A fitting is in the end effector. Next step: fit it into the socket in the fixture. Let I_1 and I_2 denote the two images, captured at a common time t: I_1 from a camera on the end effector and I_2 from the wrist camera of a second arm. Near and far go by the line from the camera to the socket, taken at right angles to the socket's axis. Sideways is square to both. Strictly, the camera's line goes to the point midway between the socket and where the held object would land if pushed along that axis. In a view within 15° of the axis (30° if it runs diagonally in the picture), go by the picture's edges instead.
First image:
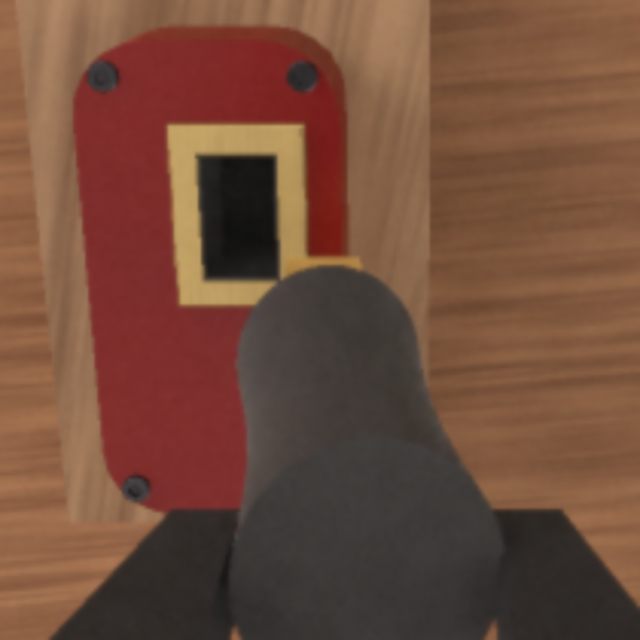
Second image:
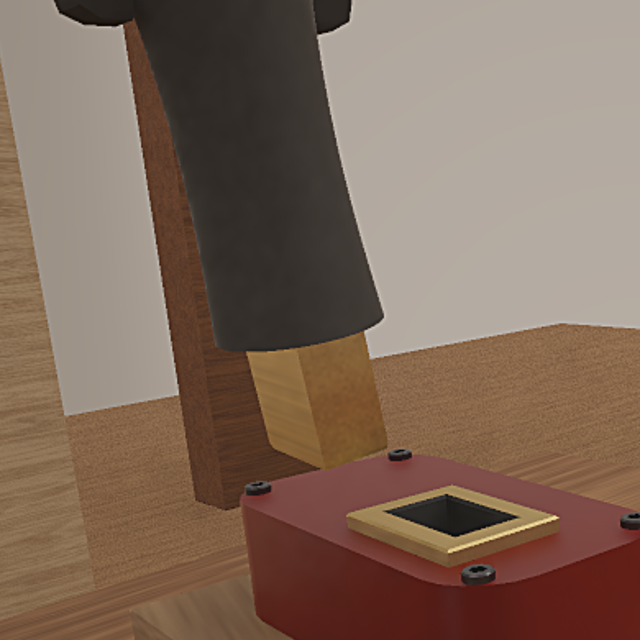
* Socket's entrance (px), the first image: (239, 218)
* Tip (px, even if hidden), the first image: (320, 317)
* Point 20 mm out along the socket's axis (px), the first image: (219, 255)
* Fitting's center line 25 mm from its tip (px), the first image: (331, 376)
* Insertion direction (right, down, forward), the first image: [0.00, -0.30, 0.95]
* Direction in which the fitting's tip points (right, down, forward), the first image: [-0.13, -0.28, 0.95]
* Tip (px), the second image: (329, 448)
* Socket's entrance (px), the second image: (450, 514)
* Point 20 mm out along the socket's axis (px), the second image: (439, 394)
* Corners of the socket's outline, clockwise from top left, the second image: (387, 511), (445, 495), (516, 517), (456, 535)
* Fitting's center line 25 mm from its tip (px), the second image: (292, 296)
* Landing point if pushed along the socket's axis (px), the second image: (337, 520)
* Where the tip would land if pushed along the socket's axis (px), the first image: (326, 292)
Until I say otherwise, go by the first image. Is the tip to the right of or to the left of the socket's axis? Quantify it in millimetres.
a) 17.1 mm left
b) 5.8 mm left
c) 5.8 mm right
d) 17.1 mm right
d
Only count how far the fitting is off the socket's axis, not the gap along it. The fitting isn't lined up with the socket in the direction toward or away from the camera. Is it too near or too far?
Too far
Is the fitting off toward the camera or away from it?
away
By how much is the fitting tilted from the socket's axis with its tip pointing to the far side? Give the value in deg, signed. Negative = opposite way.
4.1
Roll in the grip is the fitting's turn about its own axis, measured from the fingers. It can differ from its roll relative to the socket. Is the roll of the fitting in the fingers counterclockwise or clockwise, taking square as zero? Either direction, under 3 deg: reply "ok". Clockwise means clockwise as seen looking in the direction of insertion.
ok
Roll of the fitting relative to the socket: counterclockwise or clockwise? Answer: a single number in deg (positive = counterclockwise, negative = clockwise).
-1.9
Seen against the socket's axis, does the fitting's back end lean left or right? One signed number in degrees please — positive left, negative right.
-6.4
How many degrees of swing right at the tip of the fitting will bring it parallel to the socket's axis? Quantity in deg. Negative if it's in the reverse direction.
6.4
